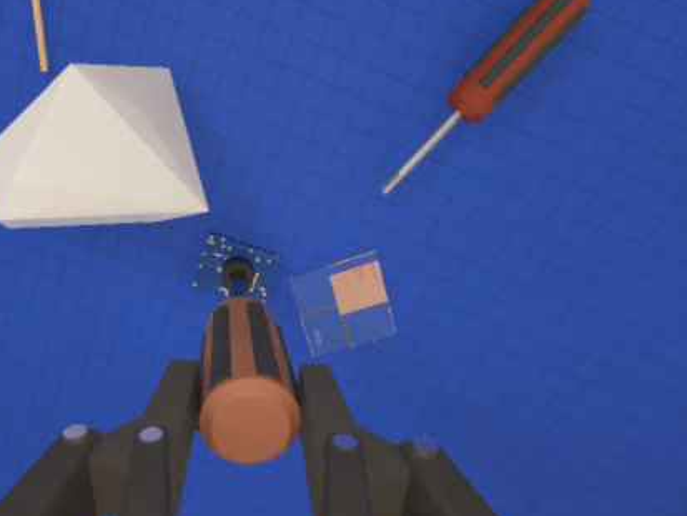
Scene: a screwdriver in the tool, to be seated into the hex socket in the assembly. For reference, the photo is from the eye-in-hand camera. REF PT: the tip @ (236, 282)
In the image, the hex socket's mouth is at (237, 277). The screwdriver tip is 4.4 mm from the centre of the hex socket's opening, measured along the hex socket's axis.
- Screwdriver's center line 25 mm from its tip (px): (238, 299)
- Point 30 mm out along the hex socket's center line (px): (235, 299)
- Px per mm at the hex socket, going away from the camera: 2.0
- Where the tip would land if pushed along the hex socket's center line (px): (236, 279)
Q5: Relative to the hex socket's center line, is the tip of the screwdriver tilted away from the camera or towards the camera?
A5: Away
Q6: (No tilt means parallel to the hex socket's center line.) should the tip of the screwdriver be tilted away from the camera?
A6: no
